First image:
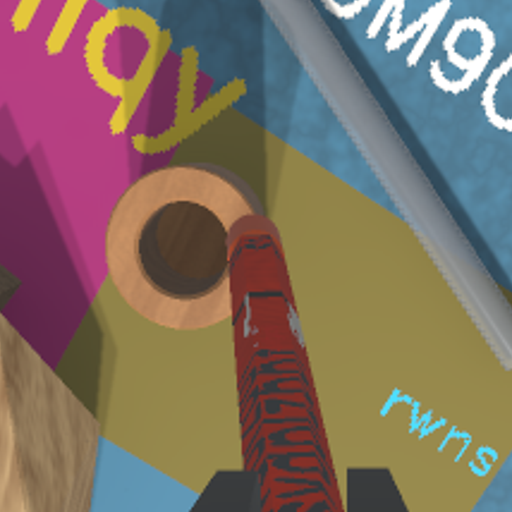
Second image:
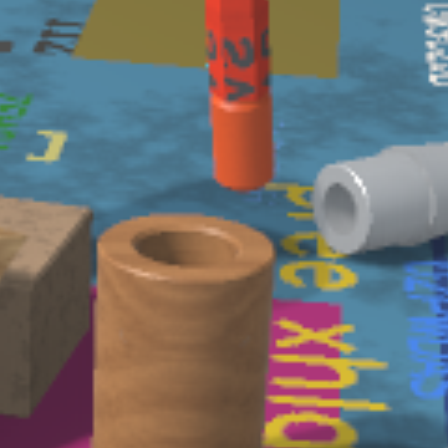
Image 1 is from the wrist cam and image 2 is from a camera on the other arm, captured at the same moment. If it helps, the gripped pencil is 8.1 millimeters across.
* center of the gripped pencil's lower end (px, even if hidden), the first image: (253, 240)
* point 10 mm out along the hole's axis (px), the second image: (190, 179)
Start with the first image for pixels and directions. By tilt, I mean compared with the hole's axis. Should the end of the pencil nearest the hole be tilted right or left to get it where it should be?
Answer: right
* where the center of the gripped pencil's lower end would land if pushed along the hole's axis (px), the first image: (255, 235)
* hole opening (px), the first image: (184, 248)
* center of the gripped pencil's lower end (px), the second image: (245, 181)
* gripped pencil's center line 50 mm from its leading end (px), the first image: (267, 330)
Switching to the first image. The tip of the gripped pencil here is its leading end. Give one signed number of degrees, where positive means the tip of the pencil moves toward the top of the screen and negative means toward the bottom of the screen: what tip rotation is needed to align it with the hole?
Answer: -8
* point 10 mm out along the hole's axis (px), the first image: (179, 253)
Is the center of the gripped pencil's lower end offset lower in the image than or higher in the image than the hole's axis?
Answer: higher
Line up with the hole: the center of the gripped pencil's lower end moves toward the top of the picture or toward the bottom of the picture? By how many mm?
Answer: down, 2.1 mm
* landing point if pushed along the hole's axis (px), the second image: (239, 272)
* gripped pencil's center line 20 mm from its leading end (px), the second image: (238, 44)
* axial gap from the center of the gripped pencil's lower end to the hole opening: 13.4 mm
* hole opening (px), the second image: (187, 245)
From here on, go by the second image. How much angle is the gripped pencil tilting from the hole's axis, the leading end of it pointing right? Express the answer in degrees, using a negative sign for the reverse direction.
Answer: 6
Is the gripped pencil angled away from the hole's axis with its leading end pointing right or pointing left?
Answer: right
